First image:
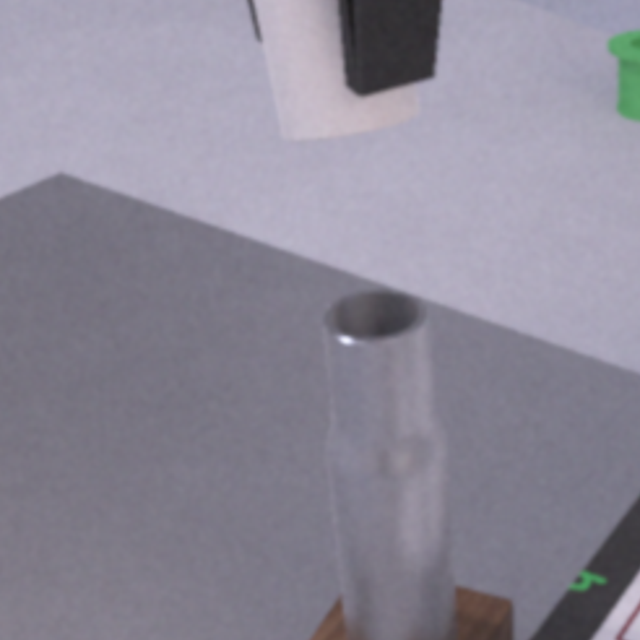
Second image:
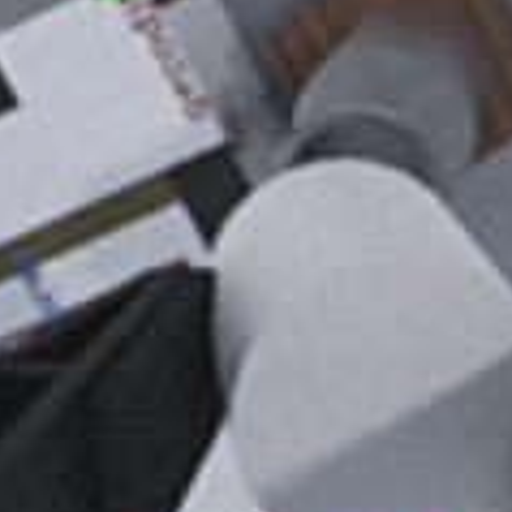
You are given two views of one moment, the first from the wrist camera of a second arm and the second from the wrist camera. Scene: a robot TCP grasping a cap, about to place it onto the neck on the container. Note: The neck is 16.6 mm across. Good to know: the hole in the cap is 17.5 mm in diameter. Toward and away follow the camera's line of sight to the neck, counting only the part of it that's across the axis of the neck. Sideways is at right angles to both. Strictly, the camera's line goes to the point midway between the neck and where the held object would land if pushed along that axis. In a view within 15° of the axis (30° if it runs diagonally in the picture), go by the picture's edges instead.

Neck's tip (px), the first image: (375, 314)
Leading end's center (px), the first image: (352, 125)
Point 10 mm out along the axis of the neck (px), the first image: (370, 257)
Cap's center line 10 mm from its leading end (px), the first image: (338, 56)
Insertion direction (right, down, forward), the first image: [0.05, 0.87, 0.49]
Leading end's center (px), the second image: (340, 288)
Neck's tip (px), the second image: (356, 192)
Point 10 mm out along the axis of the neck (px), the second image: (344, 219)
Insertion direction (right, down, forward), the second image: [0.00, -0.31, 0.95]
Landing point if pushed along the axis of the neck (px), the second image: (380, 191)
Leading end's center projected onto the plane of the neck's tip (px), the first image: (368, 308)
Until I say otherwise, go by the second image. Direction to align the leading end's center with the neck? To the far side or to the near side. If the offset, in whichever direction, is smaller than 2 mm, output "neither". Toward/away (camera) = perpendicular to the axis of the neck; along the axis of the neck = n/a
neither
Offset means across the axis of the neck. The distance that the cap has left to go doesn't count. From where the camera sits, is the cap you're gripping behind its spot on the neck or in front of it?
In front
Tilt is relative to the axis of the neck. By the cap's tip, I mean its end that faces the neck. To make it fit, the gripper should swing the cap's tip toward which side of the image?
Right
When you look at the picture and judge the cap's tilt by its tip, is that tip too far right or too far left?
The tip is too far left.
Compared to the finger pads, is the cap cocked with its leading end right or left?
Left
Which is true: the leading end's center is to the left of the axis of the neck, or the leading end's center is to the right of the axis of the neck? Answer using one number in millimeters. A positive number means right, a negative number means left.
+2
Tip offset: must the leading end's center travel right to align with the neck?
No
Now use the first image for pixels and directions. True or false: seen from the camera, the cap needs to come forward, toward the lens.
True
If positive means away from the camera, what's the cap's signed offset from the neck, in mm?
+2 mm
